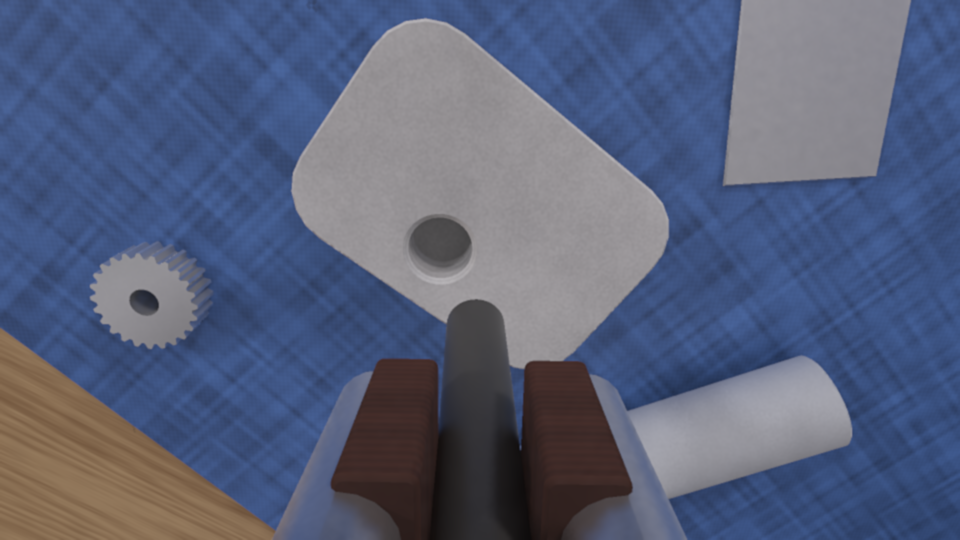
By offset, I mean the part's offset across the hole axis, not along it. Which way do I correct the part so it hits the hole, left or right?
left
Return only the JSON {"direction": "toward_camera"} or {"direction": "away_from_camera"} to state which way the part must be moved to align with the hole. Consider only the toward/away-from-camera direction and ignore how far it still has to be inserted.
{"direction": "toward_camera"}
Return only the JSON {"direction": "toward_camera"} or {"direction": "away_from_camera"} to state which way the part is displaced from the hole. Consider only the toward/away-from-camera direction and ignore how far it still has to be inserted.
{"direction": "away_from_camera"}
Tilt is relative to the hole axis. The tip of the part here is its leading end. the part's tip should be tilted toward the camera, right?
no
